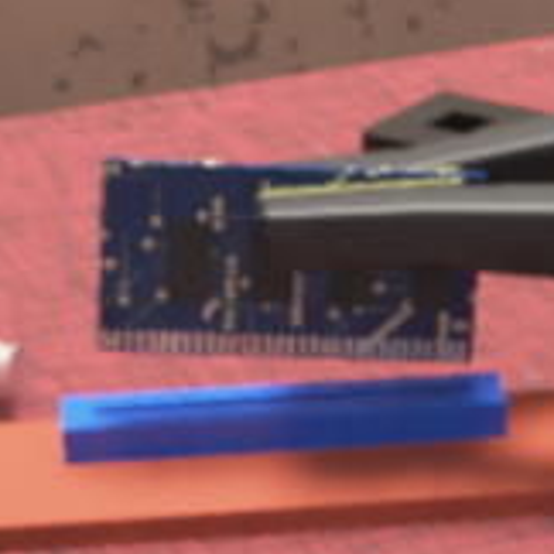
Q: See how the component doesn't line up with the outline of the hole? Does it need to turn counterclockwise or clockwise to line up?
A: clockwise

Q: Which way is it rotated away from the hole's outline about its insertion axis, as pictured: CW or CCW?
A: CCW

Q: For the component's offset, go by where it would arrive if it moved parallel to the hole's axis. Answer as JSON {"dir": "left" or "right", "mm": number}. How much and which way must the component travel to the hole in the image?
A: {"dir": "left", "mm": 0.9}

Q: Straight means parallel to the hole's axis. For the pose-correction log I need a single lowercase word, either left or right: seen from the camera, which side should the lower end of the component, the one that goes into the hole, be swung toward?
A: right

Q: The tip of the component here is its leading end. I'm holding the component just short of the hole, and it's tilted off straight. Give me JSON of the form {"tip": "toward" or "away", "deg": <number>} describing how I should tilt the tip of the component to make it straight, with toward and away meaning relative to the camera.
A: {"tip": "away", "deg": 4}

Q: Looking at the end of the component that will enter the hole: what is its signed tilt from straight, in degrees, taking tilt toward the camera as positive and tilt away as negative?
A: 4°

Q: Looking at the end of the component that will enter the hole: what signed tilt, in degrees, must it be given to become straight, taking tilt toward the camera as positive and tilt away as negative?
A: -4°

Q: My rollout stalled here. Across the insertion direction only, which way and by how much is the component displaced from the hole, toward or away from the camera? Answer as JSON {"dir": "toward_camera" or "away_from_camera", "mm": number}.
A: {"dir": "away_from_camera", "mm": 2.9}

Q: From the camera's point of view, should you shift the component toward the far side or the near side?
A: The near side

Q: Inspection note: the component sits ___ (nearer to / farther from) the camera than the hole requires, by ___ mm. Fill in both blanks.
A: Farther from, 2.9 mm
